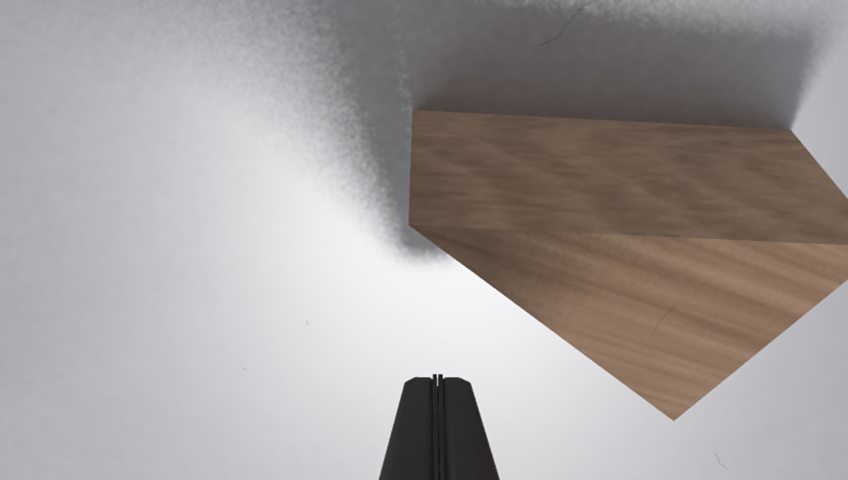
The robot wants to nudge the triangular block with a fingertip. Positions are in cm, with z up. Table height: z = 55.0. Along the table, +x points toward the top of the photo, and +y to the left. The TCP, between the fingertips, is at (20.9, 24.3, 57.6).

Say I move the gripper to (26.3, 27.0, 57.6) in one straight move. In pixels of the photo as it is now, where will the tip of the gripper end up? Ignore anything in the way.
(250, 161)

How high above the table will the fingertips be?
2.6 cm

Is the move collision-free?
Yes.

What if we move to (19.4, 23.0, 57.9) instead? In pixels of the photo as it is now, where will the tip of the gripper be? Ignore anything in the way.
(497, 445)

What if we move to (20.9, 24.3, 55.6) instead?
(435, 315)

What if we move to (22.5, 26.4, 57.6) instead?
(318, 336)
